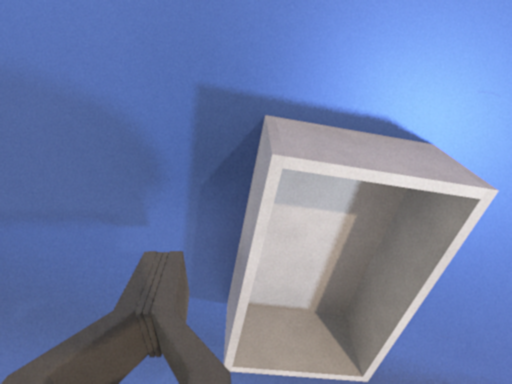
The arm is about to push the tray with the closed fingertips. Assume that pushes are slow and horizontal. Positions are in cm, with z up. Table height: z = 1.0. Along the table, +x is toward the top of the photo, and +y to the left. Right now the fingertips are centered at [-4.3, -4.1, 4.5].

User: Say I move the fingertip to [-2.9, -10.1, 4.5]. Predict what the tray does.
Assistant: It slides, and turns clockwise by about 20° (seen from above).

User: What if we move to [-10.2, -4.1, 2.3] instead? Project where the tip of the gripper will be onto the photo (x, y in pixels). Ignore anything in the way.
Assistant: [192, 320]
